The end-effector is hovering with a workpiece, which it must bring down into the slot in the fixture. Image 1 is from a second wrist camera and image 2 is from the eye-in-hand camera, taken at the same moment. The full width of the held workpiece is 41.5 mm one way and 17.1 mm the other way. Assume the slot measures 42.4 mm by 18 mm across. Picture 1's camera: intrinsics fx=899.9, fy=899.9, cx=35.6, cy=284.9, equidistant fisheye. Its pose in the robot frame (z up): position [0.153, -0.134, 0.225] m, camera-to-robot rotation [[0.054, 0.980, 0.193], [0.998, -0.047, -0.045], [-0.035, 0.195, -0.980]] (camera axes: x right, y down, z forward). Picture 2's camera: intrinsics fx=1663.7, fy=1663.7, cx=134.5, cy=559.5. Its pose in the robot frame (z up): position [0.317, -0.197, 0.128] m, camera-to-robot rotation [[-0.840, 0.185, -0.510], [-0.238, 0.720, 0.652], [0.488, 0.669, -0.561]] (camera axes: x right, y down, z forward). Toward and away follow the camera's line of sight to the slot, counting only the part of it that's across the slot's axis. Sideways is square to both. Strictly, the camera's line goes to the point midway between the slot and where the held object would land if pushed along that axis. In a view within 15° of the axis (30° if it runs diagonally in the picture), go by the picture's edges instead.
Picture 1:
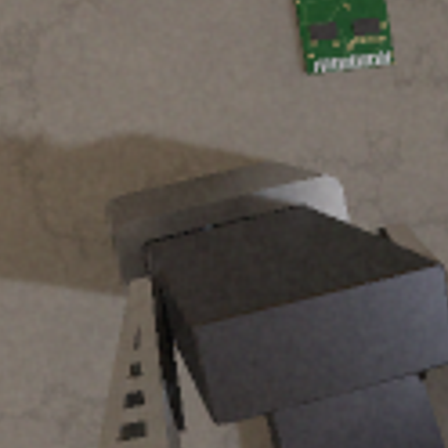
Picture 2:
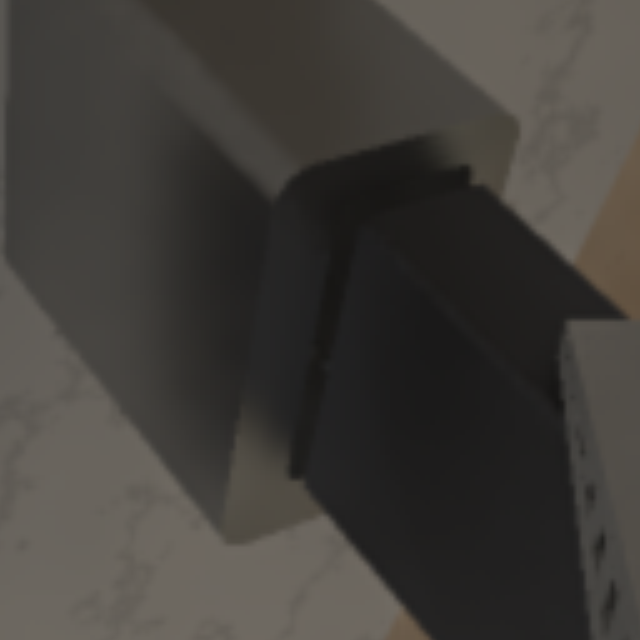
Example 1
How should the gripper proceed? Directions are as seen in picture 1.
It's lined up and straight, so push it straight in.
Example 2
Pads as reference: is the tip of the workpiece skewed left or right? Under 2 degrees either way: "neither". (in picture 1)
Left
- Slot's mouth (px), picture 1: [233, 258]
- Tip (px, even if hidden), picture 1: [235, 258]
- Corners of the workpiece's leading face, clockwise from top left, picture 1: [145, 246], [308, 206], [321, 271], [160, 310]
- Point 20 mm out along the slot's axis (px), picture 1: [250, 273]
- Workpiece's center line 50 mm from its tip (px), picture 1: [286, 304]
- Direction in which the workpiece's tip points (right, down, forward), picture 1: [0.02, -0.20, 0.98]
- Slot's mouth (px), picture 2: [374, 333]
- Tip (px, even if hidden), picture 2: [387, 343]
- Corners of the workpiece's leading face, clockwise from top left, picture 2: [361, 218], [482, 183], [408, 448], [303, 485]
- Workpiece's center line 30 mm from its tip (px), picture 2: [548, 514]
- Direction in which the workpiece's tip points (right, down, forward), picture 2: [-0.48, -0.68, 0.55]
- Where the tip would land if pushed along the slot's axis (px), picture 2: [376, 332]
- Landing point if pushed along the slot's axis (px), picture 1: [233, 257]
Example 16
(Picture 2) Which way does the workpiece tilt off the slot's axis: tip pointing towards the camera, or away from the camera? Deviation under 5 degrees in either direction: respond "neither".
neither
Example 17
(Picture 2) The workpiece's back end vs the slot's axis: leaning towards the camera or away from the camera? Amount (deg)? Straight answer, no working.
0 degrees
